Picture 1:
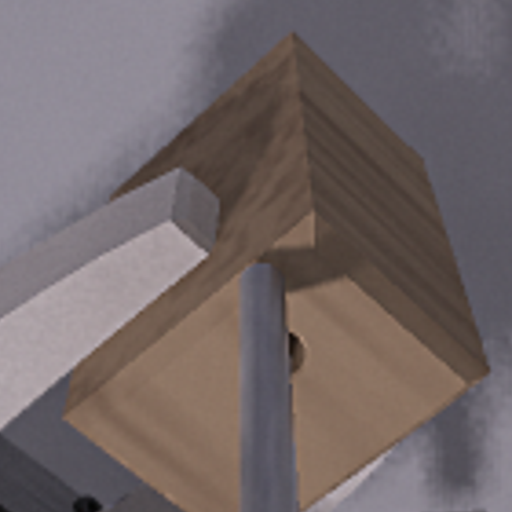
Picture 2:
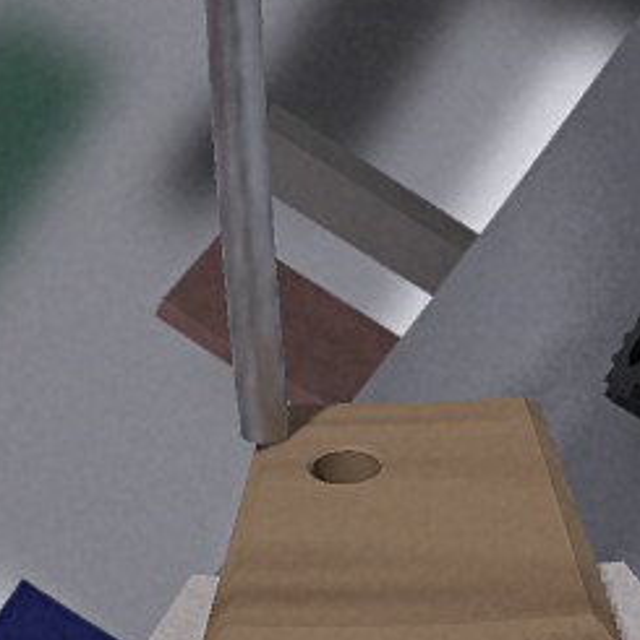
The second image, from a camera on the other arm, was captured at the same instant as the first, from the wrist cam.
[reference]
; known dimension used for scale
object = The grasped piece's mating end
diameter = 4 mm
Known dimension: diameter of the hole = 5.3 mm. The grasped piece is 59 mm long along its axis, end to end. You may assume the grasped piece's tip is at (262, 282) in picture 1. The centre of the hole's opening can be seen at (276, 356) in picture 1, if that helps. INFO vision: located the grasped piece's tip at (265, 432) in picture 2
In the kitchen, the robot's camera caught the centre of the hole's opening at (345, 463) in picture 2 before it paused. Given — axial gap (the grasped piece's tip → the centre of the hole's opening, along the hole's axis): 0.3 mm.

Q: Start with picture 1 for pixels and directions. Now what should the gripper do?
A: Move the grasped piece 1.0 mm to the right and 8.1 mm away from the viewer. Then guide it straight in.
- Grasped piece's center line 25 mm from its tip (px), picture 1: (267, 462)
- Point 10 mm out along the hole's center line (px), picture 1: (279, 422)
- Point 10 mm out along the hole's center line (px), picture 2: (338, 344)
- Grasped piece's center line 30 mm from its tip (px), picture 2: (235, 57)
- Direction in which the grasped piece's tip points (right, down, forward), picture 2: [0.03, 0.97, 0.23]
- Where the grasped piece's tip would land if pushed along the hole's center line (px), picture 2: (265, 435)
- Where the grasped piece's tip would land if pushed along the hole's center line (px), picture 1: (262, 280)
